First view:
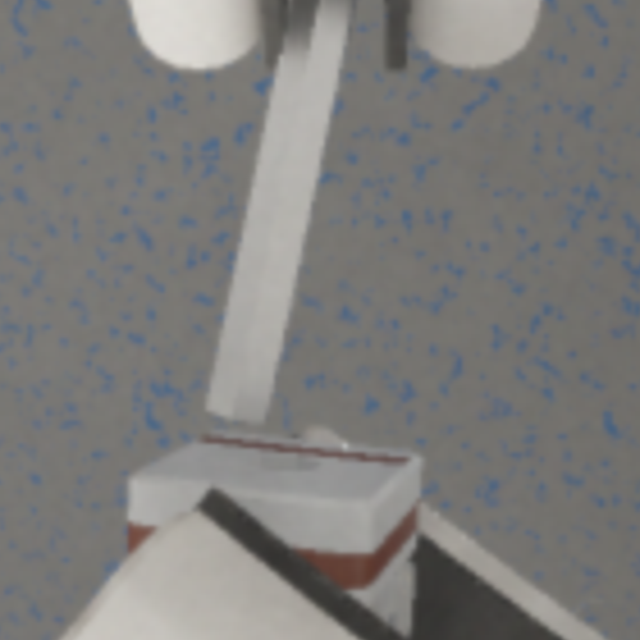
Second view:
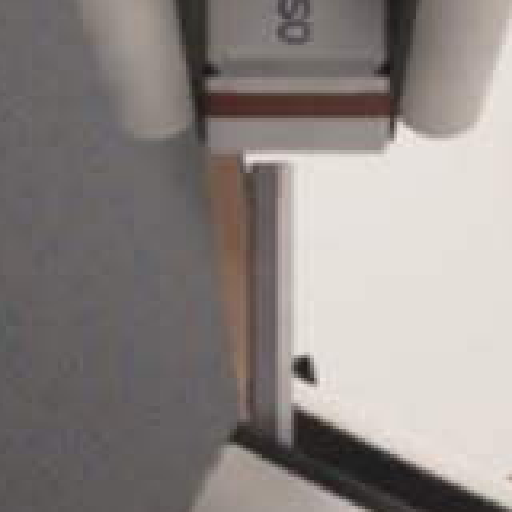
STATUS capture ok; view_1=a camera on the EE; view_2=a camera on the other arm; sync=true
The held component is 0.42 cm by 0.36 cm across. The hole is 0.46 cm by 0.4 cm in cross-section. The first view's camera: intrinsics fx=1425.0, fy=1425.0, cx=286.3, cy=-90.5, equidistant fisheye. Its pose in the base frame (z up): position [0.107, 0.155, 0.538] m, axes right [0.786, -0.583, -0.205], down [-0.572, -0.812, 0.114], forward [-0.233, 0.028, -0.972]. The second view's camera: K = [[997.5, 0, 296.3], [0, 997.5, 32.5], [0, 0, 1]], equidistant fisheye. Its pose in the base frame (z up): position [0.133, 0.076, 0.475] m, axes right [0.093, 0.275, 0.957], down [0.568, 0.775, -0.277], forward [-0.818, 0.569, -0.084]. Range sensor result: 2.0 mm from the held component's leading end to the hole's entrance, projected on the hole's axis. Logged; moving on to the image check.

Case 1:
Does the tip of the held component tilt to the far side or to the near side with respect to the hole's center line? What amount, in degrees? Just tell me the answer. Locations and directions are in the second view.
9 degrees to the far side

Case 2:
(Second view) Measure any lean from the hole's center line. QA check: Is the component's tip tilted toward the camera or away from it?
The tip is tilted 9° away from the camera.
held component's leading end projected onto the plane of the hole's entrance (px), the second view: (271, 140)
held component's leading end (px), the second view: (271, 162)
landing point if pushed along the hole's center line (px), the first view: (235, 448)
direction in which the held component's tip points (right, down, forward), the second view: [0.00, -0.99, 0.16]
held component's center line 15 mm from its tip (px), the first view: (288, 176)
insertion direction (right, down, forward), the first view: [-0.06, 0.99, -0.16]
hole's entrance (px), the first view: (284, 463)

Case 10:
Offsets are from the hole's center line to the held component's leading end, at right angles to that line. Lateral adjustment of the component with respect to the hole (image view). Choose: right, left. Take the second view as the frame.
Right
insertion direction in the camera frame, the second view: [0.00, -1.00, 0.00]
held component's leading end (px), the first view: (237, 416)
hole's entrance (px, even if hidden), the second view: (296, 144)
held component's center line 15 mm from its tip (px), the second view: (270, 330)
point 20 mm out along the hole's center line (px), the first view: (303, 123)

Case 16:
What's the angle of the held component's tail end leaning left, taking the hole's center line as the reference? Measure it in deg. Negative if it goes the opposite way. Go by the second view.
0
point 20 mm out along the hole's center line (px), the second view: (296, 369)

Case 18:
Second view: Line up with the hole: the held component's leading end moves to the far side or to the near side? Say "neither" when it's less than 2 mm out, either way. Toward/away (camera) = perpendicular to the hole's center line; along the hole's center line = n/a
near side

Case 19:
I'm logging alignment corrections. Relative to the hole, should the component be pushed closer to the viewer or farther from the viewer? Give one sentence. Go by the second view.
It should be pushed closer to the viewer.

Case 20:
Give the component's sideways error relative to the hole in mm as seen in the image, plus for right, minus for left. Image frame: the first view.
-2.9 mm

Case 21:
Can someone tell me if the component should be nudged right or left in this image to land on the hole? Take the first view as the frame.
It should be nudged right.

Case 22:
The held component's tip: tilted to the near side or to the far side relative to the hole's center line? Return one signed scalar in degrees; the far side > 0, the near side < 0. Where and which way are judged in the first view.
2

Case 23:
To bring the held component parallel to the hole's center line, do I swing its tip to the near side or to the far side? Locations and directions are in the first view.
near side

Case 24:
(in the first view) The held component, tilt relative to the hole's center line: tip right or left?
left

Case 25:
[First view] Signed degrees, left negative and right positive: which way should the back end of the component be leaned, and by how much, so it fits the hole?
-9°
